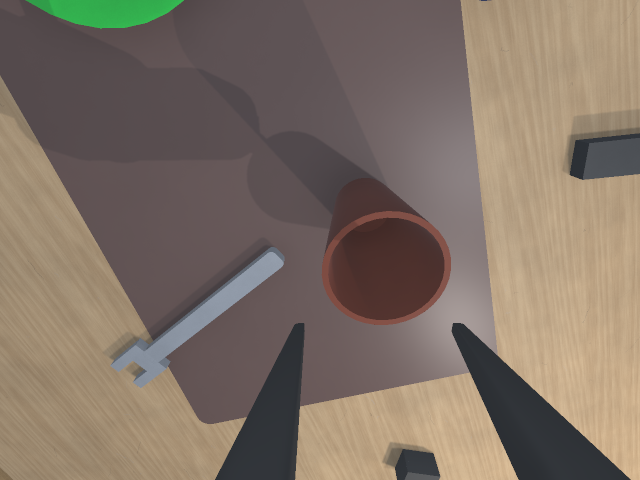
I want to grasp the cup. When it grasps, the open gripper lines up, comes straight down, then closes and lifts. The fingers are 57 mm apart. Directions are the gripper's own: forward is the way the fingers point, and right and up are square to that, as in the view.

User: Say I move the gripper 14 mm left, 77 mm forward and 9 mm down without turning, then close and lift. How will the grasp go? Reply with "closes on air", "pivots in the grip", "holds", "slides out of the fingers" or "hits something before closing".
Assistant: holds
